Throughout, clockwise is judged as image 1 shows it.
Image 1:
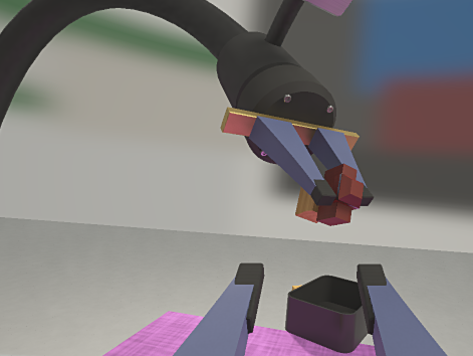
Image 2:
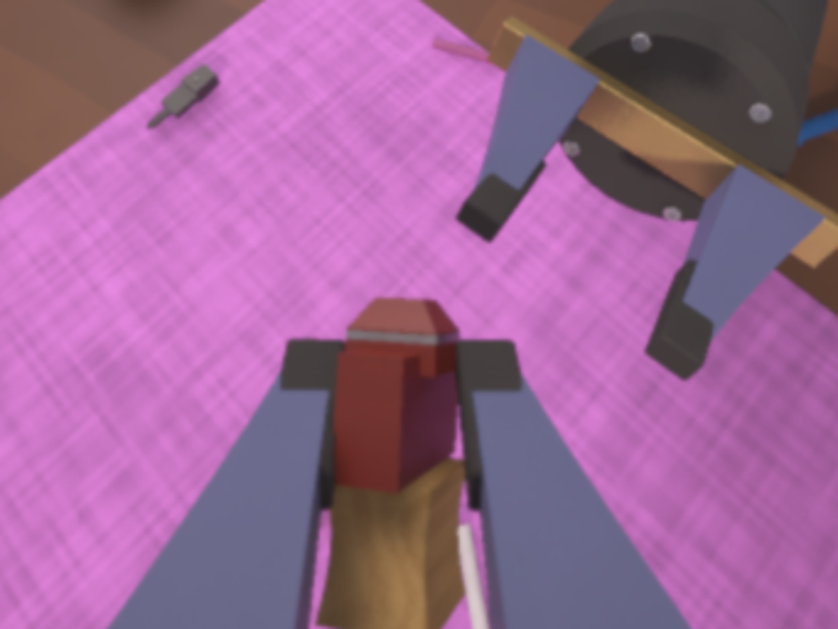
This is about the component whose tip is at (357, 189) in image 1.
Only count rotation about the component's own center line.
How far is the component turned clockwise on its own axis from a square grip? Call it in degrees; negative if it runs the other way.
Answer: 19

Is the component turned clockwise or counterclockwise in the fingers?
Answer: clockwise

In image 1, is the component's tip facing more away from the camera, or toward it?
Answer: toward
